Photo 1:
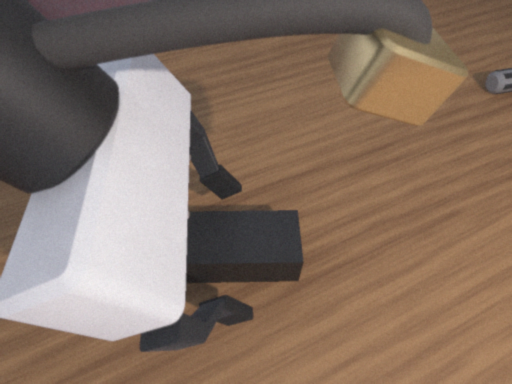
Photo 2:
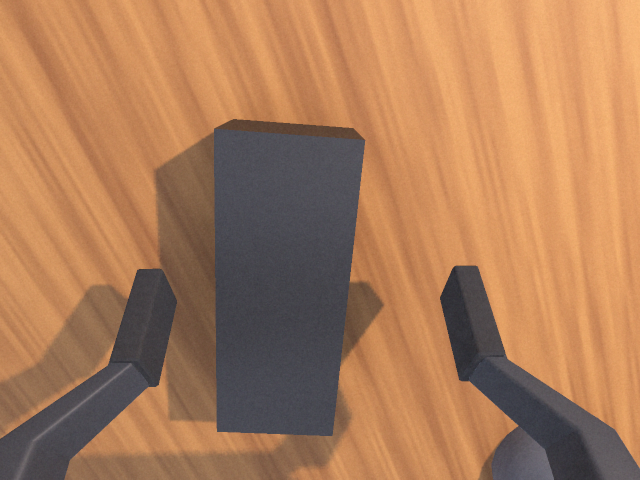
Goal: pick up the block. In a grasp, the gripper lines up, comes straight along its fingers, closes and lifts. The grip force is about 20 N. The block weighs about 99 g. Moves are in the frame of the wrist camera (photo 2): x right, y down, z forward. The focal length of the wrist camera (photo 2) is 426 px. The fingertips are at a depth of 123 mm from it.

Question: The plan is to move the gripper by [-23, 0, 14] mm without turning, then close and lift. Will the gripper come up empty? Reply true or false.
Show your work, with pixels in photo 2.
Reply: Open fingertips: [114, 280] and [362, 277]
Their height above the table: 15 mm
Way in: clear.
The fingers overlap it by 21 mm from their tips.
Width at the pads: 37 mm
Once gripped, the pads press on it head-on.
Weight: about 99 g
Center of mass: [284, 281]
The pads can hold that.
Answer: false

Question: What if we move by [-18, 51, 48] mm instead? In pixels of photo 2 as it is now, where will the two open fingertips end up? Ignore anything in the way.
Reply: [167, 399] and [365, 396]

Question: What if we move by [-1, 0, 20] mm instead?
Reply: [187, 278] and [423, 276]

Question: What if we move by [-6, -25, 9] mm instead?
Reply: [161, 202] and [418, 200]
